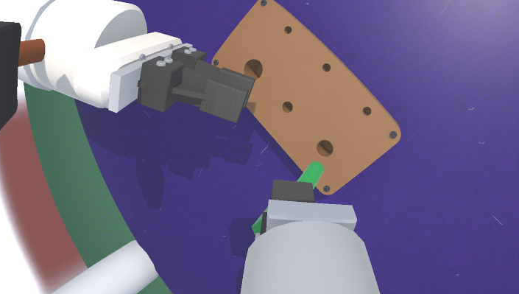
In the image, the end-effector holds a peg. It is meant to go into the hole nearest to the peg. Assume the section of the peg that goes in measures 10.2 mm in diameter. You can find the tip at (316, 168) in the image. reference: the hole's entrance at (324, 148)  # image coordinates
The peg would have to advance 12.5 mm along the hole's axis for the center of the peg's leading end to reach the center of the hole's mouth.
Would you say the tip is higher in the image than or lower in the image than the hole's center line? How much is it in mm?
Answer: lower, 10.3 mm
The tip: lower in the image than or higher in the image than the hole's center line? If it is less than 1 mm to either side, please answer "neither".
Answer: lower
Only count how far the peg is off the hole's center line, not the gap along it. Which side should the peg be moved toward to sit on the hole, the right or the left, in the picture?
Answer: right
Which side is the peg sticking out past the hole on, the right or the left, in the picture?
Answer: left
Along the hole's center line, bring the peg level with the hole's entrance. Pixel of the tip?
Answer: (321, 163)
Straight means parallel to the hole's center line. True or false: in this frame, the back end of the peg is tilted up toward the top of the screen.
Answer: False
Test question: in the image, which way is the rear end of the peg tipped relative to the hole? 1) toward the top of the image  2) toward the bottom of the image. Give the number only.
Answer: 2
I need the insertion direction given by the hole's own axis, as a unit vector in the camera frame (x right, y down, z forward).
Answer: [0.35, -0.25, 0.90]
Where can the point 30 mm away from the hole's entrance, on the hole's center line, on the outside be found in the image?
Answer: (311, 160)
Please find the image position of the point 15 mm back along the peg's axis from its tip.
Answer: (309, 179)
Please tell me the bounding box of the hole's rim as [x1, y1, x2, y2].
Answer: [316, 140, 332, 156]
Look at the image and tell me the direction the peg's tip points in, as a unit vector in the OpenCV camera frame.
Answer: [0.35, -0.39, 0.86]
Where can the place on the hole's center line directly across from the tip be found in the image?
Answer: (319, 153)
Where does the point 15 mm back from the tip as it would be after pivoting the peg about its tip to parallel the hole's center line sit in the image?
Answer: (308, 176)
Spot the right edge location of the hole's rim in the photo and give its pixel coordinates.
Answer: (332, 149)
